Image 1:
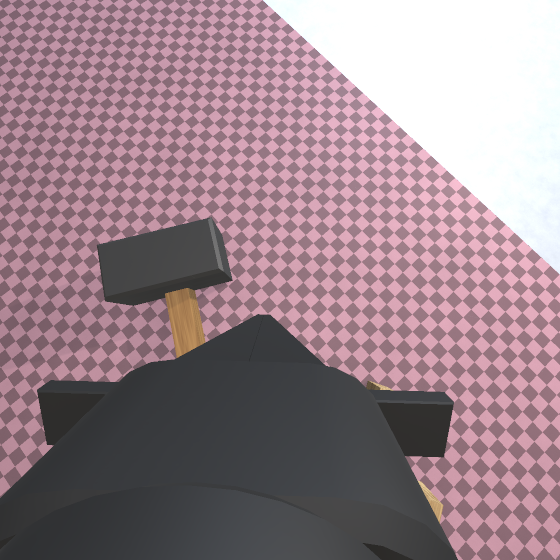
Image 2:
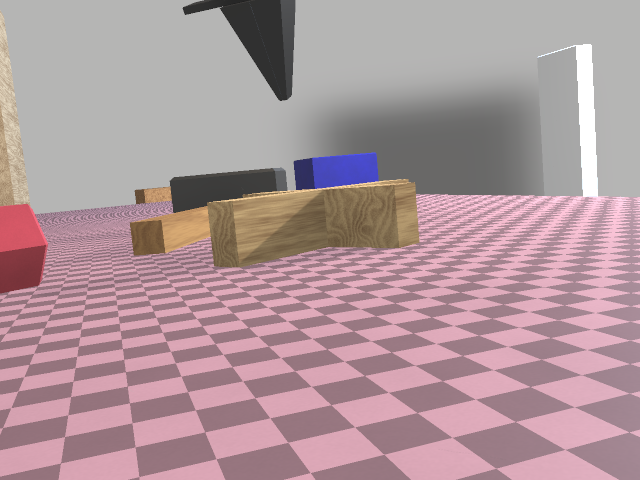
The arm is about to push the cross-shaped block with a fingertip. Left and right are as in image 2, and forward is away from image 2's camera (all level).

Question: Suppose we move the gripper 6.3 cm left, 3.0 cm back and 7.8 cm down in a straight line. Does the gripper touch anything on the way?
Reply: No
